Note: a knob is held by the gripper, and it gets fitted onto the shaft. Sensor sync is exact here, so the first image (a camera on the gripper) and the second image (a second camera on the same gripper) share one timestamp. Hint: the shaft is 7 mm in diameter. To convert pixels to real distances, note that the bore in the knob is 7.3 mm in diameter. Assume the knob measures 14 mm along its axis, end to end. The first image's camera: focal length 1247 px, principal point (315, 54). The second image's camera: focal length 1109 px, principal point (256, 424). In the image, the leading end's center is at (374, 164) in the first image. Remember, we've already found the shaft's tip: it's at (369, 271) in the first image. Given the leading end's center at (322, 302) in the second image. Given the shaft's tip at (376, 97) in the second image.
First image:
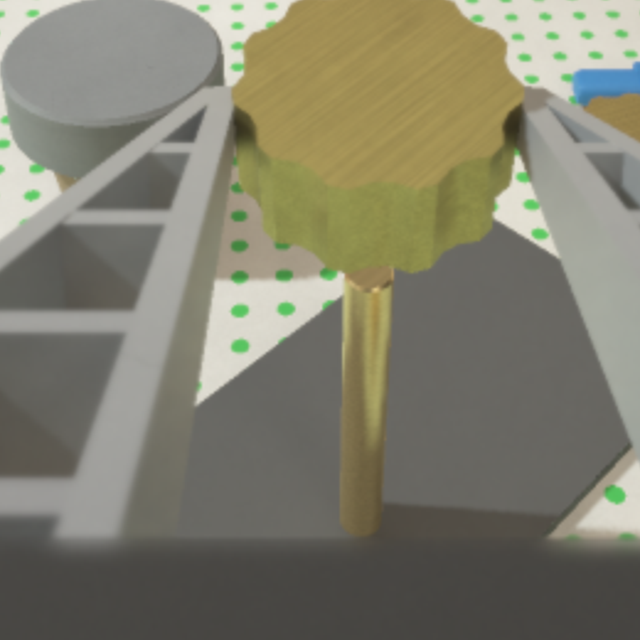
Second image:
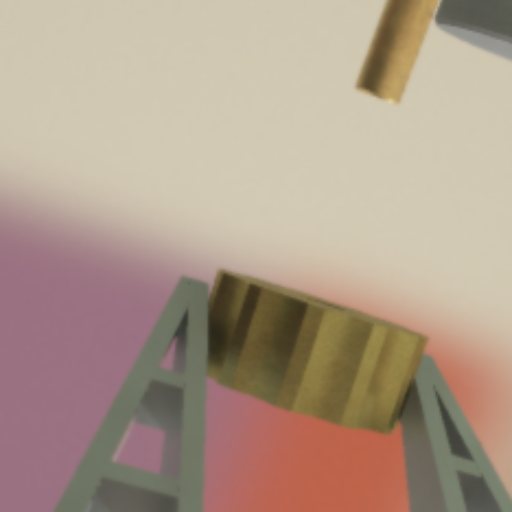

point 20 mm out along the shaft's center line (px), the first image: (373, 161)
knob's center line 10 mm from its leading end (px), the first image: (376, 105)
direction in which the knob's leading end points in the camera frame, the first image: [0.01, 0.72, 0.69]
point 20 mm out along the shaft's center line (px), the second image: (327, 228)
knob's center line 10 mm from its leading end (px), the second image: (301, 368)
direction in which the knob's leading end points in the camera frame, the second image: [0.31, -0.94, -0.16]
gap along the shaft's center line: 29.0 mm
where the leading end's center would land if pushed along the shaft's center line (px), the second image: (398, 104)
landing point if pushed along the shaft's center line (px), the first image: (368, 332)
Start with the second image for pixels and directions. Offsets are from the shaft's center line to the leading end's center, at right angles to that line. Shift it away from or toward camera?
Away
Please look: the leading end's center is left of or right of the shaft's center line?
right
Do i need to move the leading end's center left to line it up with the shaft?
yes
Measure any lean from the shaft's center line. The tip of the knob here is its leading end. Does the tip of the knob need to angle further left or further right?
Further right
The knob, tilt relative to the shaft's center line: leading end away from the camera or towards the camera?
away
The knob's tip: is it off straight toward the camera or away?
Away, by 8°.
